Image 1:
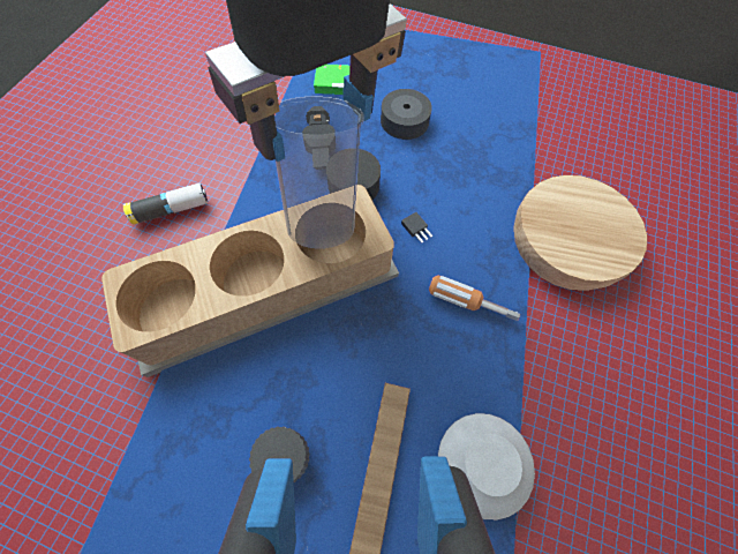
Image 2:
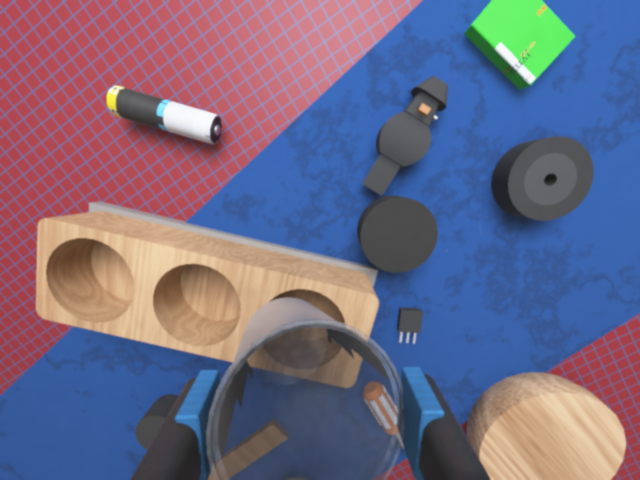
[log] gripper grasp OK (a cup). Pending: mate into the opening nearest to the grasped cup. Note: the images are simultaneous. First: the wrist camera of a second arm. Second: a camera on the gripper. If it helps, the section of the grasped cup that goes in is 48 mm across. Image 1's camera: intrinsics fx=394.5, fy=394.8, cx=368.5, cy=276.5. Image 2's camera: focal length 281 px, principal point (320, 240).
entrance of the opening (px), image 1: (330, 231)
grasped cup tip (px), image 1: (320, 227)
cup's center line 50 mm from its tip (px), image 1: (317, 162)
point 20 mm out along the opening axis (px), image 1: (328, 216)
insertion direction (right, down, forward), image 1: [-0.02, 0.42, 0.91]
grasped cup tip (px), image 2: (287, 341)
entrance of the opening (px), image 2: (301, 330)
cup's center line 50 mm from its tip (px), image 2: (299, 378)
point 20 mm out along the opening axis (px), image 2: (298, 350)
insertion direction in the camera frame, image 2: [0.03, -0.21, 0.98]
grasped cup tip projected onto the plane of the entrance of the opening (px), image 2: (290, 329)
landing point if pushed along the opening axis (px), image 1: (322, 236)
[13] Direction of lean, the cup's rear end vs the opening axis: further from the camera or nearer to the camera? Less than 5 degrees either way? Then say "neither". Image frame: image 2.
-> nearer
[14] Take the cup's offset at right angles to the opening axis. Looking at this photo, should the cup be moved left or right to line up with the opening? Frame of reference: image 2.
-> It should be moved right.
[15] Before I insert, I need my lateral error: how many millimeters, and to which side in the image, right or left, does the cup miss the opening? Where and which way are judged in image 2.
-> 7.0 mm, left
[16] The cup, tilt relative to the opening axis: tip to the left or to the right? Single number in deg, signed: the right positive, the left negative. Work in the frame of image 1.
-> -5.0
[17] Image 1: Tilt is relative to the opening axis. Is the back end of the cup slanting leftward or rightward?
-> It slants rightward.
